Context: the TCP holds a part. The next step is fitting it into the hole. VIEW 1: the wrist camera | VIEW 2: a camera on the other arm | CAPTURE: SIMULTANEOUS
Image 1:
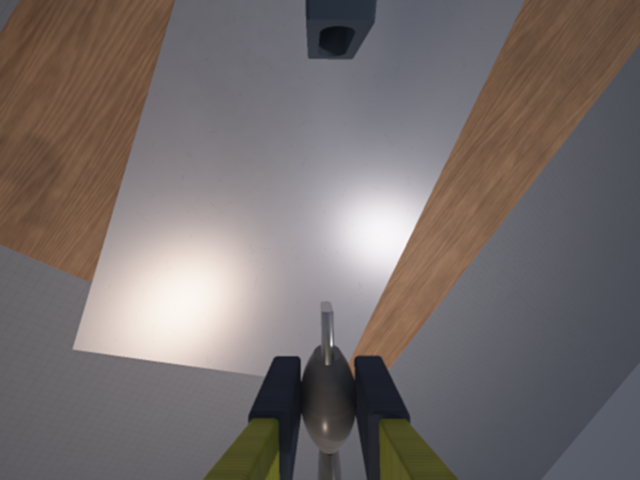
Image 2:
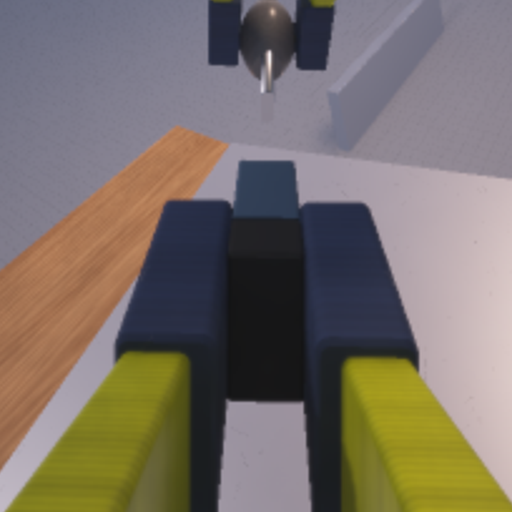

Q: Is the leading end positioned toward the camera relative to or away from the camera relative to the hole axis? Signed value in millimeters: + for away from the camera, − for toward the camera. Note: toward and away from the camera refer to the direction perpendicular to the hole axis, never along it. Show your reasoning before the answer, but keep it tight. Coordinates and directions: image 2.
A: Image 2: leading end at (267, 107), hole at (266, 215)
Image 1: leading end at (326, 306), hole at (334, 43)
Let g be the gap along the axis, d the offset away from image 2's camera, and s the offset to the right in image 2
s ≈ 0.1 mm
In image 2 it looks 27.1 mm out along the axis: 0.49 g - 0.87 d = 27.1
In image 1 it looks 65.2 mm out along the axis: 0.97 g + 0.26 d - 0.02 s = 65.2
Solving: g = 65.7 mm, d = 5.8 mm
Final answer: 5.8
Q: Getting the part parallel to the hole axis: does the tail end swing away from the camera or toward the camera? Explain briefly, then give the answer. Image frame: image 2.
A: Leading end at (267, 107)
30 mm back along its center line: (267, 37)
If it were straight, that would be at (267, 76)
The difference has a component of 41.6 px toward the camera
At about 2.94 px/mm, that's 41.6 / 2.94 = 14.1 mm
Its tail end leans asin(14.1 / 30) = 28° that way, so its leading end points away from the camera
Final answer: Away
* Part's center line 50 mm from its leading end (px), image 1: (329, 455)
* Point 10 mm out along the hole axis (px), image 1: (332, 112)
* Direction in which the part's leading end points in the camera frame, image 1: [-0.02, -1.00, 0.01]
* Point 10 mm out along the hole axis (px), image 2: (266, 184)
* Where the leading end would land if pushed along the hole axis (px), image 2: (266, 252)
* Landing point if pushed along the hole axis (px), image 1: (331, 54)
